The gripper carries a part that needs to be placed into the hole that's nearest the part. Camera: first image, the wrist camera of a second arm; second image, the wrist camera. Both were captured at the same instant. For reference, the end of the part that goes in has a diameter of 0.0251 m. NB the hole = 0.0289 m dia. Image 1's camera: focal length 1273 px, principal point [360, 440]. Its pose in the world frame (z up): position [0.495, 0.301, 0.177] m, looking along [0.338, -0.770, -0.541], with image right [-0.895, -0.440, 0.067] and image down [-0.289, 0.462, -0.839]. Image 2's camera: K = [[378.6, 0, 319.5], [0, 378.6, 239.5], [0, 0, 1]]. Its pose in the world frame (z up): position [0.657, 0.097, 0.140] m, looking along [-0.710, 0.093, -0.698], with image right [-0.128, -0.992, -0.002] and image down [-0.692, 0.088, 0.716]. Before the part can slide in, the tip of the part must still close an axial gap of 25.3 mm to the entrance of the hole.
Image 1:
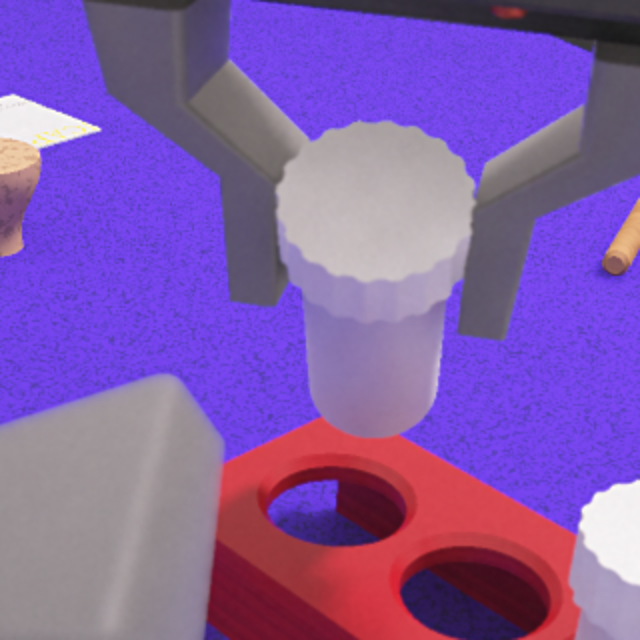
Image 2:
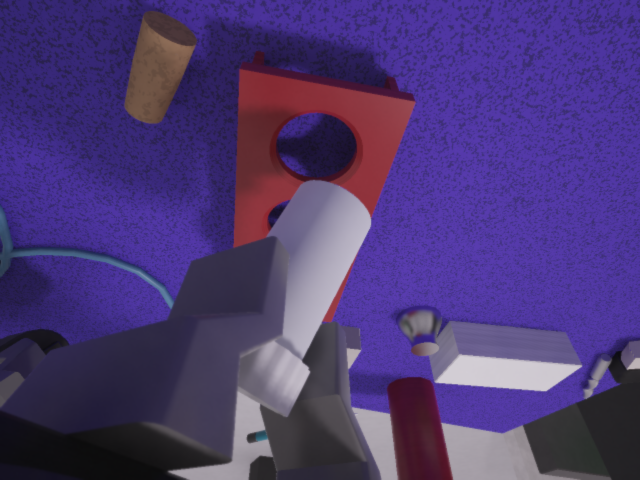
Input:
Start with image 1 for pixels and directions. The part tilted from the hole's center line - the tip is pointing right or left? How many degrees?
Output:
Right, 2°
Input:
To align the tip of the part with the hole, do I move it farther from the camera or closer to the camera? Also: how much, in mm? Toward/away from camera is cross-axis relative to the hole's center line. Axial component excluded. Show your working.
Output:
Image 1: tip at [373, 384], hole at [337, 497]
Image 2: tip at [334, 207], hole at [316, 153]
Let g be the gap along the axis, d the offset away from image 1's camera, and s the offset to the right in image 1
s ≈ 5.4 mm
In image 1 it looks 22.7 mm out along the axis: 0.82 g + 0.58 d - 0.01 s = 22.7
In image 2 it looks 5.9 mm across the axis (right is positive): 0.84 d + 0.54 s = 5.9
Solving: g = 25.2 mm, d = 3.6 mm
Final answer: Closer, 3.6 mm
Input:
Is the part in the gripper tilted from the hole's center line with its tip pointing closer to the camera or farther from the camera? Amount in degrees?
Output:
Farther, 30°
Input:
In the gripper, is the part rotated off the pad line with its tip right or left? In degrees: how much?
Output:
Left, 2°
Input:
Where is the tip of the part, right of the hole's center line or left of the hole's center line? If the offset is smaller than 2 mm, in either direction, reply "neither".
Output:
Right
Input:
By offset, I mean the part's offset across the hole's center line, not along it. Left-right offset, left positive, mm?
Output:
-5.4 mm
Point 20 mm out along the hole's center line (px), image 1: [343, 414]
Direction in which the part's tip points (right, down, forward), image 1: [0.00, 0.46, 0.89]
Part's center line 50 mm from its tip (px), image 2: [248, 353]
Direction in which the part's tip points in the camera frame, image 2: [0.45, -0.78, 0.44]
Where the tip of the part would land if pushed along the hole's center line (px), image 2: [332, 160]
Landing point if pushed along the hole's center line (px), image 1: [364, 489]
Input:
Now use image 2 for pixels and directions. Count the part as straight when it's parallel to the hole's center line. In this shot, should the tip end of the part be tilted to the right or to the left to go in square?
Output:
It should be tilted to the left.
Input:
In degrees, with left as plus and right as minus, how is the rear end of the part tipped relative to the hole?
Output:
+27°
